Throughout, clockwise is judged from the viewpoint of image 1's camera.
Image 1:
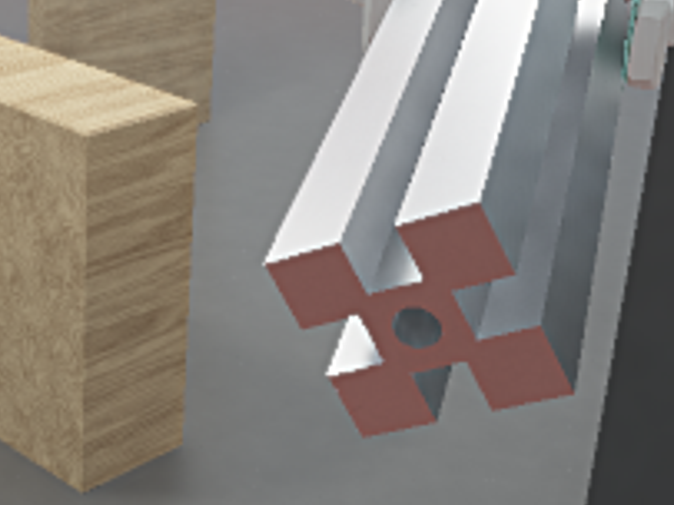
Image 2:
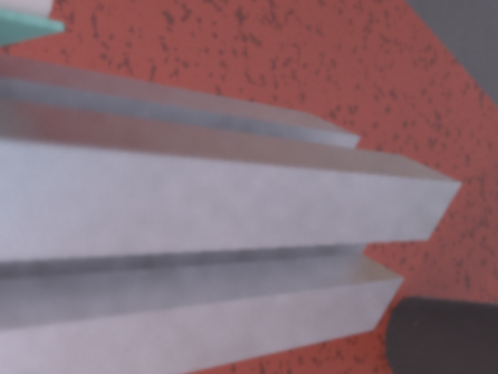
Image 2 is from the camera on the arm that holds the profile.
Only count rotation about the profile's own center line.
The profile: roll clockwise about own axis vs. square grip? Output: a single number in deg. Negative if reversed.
-29
